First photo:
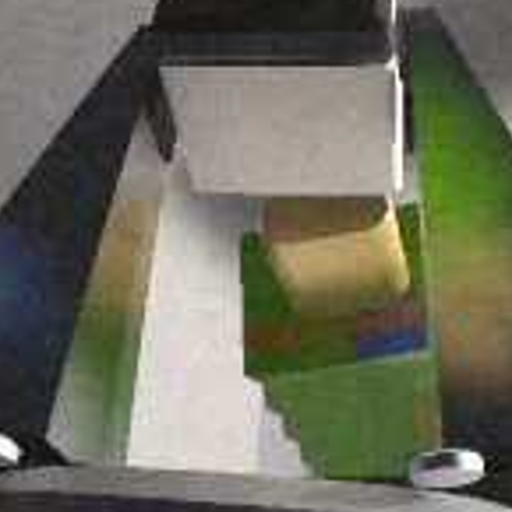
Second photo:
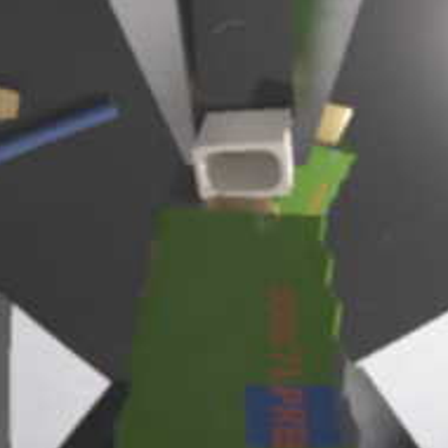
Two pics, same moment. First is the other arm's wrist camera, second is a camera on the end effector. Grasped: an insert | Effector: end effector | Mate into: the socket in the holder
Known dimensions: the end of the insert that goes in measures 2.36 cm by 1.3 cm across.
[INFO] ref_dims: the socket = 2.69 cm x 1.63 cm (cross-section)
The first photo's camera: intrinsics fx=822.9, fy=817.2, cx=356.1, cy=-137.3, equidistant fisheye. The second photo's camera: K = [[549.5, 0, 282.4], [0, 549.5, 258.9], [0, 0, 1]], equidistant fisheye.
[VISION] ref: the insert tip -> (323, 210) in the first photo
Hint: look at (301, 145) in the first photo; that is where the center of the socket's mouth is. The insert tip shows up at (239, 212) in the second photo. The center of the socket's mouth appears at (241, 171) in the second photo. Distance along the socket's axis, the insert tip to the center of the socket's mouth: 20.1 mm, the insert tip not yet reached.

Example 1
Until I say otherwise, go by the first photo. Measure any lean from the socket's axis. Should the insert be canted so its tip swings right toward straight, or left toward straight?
Right
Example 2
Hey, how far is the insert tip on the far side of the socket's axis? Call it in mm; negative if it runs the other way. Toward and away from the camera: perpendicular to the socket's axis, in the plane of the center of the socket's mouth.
+2.2
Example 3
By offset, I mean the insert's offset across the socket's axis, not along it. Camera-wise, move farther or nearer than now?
Nearer
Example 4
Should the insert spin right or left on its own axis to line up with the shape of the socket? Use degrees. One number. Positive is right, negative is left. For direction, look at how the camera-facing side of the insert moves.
-9.4
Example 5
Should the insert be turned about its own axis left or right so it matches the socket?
left
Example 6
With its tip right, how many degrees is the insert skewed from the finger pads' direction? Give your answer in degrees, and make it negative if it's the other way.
-0.7
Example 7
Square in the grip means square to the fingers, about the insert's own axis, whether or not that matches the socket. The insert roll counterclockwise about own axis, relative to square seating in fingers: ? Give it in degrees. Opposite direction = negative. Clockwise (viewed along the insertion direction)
-9.5
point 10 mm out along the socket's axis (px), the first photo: (308, 185)
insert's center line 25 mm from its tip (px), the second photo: (238, 265)
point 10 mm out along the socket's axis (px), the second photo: (238, 187)
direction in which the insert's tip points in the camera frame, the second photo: [-0.04, -0.65, 0.76]
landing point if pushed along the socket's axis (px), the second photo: (246, 177)
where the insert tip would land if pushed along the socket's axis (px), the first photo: (311, 133)
